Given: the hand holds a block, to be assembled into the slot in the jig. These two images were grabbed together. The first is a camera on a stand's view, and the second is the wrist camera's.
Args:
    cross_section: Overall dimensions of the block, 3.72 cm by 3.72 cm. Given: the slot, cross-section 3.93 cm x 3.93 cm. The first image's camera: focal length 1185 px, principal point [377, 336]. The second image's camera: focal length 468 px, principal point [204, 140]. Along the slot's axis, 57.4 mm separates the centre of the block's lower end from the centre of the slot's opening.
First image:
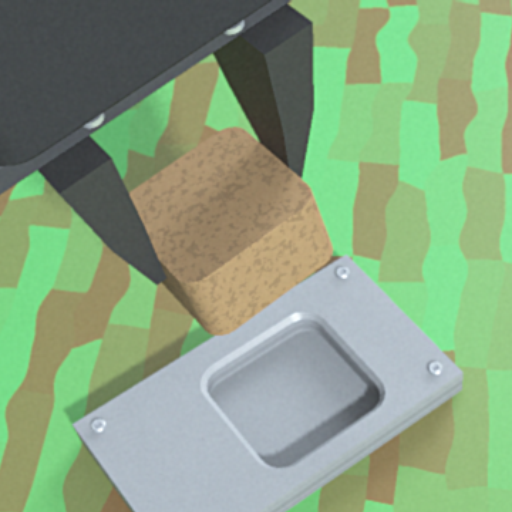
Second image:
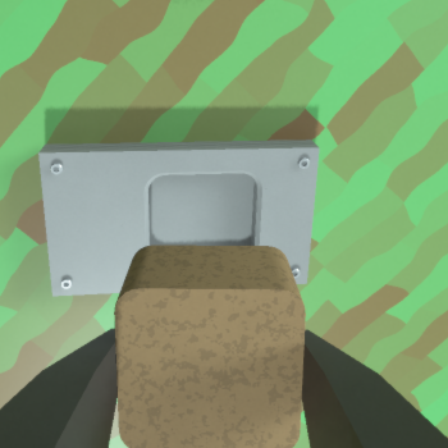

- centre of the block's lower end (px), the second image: [209, 317]
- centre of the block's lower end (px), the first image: [238, 256]
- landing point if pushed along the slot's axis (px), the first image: [268, 382]
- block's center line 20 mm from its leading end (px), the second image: [209, 373]
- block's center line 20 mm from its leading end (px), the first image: [212, 201]
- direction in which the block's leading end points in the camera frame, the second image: [0.01, -0.19, 0.98]
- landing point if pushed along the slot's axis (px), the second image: [191, 212]
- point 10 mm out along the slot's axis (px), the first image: [288, 368]
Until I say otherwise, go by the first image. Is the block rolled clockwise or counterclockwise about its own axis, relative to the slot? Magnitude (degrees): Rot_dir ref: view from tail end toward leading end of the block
0°
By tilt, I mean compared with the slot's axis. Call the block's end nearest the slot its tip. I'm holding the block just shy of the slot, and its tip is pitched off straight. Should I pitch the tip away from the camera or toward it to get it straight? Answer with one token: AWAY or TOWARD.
AWAY
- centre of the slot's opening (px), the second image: [203, 226]
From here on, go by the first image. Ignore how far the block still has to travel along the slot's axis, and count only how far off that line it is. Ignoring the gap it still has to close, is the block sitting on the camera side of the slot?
No
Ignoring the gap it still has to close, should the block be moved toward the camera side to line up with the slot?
Yes
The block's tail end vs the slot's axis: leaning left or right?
left
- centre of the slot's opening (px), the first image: [292, 387]
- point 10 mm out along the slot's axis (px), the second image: [206, 239]
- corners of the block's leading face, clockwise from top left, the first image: [140, 259], [258, 176], [341, 252], [217, 343]
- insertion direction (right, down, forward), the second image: [-0.10, -0.30, 0.95]
